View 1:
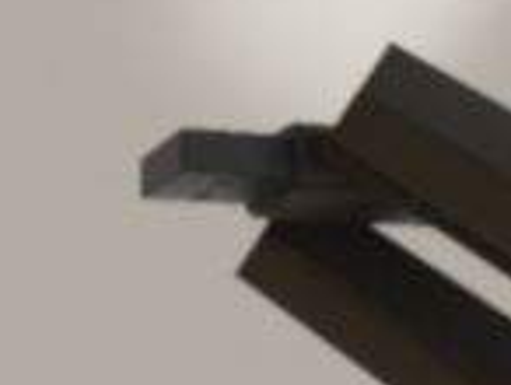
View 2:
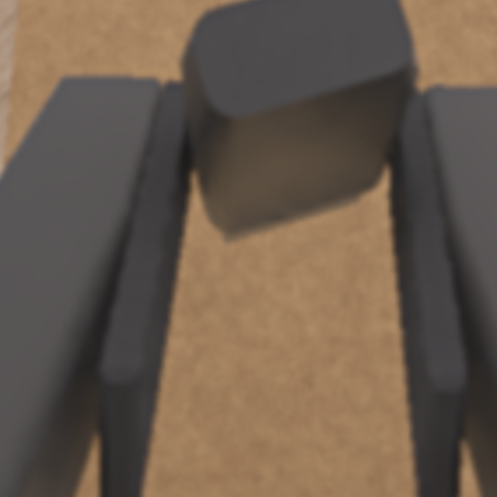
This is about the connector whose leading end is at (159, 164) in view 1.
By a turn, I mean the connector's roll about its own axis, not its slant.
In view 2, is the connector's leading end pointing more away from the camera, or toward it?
away
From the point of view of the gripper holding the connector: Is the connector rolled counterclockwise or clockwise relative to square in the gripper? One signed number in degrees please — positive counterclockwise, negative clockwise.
+18.6
